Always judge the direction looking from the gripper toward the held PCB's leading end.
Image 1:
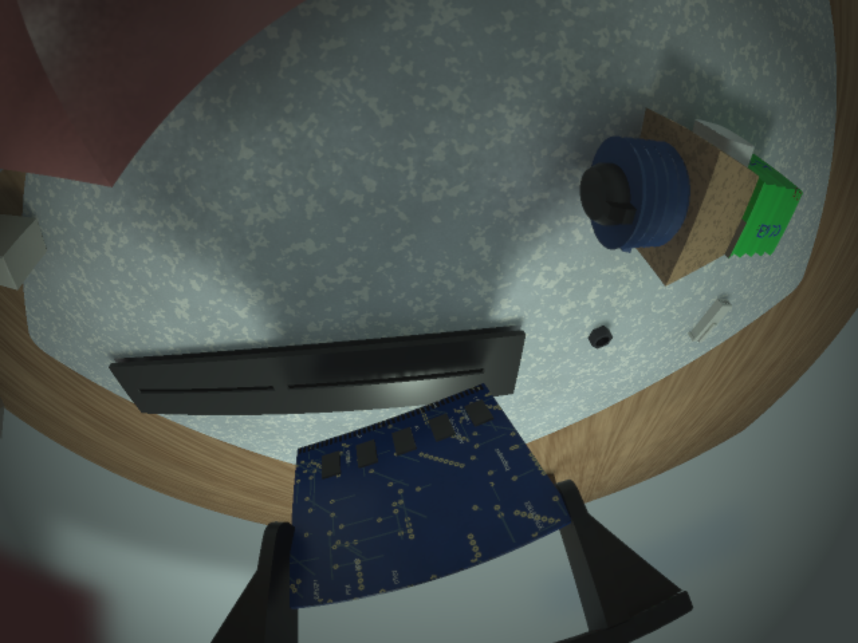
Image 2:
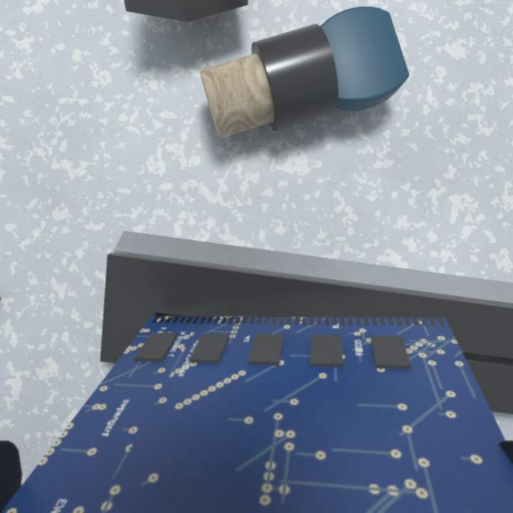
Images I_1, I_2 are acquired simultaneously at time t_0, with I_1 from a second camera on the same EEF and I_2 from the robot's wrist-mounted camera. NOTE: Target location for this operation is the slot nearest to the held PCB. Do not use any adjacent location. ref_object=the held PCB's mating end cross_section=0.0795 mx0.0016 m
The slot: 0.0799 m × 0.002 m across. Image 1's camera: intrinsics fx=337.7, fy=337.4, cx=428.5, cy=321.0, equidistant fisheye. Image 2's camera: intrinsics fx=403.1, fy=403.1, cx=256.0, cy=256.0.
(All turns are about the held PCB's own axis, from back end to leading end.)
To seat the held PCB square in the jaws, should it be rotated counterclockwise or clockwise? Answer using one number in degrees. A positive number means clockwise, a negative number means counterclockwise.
5.3
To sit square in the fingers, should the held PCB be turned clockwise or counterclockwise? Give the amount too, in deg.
Clockwise, 5.3°
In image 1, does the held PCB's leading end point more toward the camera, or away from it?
Away
